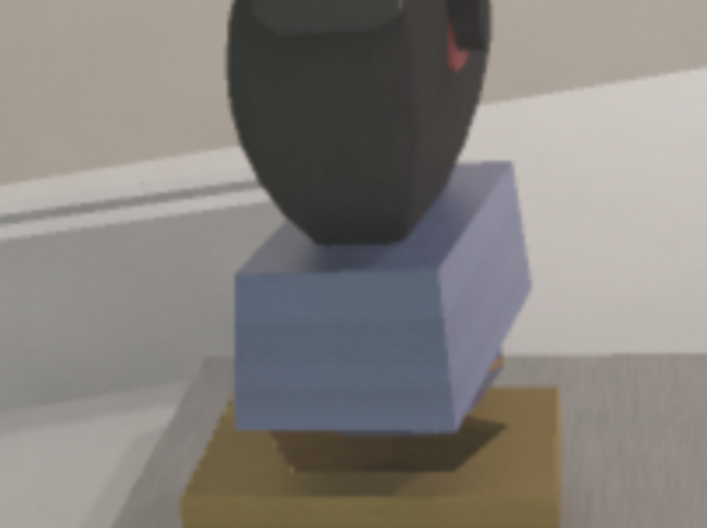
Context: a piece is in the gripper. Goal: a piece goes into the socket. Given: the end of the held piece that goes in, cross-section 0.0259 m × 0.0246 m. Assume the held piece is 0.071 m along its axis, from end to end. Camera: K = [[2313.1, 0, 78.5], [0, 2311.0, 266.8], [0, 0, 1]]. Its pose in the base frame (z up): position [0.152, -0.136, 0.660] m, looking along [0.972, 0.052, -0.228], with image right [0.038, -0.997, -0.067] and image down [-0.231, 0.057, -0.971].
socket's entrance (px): [381, 437]
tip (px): [399, 415]
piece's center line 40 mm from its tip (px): [373, 110]
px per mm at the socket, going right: 7.8
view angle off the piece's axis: 71.1°
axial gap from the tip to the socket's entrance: 3.3 mm
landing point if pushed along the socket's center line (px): [400, 439]
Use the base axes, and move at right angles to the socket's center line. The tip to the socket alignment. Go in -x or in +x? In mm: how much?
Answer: +x, 1.1 mm
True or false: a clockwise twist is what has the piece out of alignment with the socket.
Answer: True
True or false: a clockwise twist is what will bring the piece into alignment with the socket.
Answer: False
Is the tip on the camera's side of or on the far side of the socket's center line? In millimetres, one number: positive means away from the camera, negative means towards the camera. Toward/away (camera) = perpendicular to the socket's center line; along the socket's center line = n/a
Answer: -0.9
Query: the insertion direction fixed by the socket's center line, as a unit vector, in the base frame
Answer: [0.00, 0.00, -1.00]
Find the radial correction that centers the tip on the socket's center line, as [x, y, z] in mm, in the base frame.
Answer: [1.1, 2.4, 0.0]
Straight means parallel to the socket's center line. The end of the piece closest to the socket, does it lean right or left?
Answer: It leans right.
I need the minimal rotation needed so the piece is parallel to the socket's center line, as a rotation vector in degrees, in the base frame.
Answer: [3, 2, 0]
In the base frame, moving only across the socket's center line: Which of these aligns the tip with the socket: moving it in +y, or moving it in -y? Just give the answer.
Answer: +y
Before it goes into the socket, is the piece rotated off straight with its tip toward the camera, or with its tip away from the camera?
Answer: It's rotated with its tip away from the camera.
